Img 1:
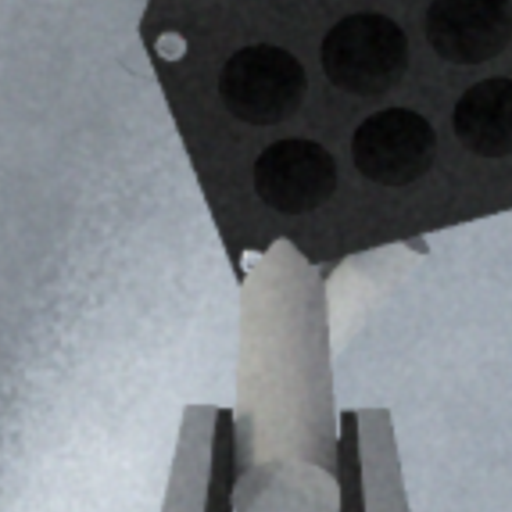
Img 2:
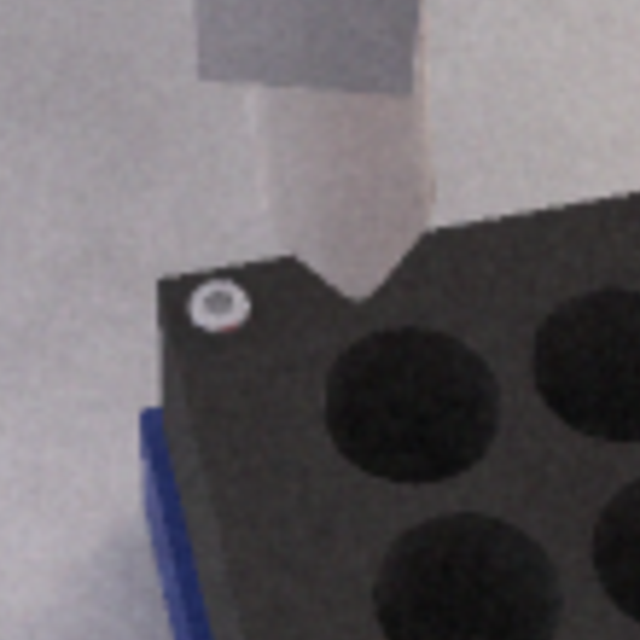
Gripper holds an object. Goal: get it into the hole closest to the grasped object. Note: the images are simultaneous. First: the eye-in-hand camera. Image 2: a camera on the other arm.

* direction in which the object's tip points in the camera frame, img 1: [0.00, -0.44, 0.90]
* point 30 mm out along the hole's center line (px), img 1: (298, 251)
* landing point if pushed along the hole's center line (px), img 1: (281, 203)
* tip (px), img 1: (282, 246)
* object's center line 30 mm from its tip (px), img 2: (338, 95)
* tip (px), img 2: (357, 281)
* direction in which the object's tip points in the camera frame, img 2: [0.08, 0.55, 0.83]
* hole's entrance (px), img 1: (295, 176)
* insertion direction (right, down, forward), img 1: [0.01, -0.35, 0.94]
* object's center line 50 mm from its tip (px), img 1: (285, 444)
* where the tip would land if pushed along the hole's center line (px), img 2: (350, 374)
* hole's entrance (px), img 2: (411, 404)
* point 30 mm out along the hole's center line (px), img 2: (430, 241)

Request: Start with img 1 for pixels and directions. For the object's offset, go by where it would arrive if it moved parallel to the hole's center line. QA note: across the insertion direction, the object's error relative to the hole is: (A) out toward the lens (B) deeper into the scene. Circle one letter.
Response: B

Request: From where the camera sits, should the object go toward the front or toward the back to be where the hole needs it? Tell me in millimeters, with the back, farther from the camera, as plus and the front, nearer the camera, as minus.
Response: -6.4 mm

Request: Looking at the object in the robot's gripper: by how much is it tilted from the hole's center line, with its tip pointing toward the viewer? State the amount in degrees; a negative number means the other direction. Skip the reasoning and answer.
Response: 6
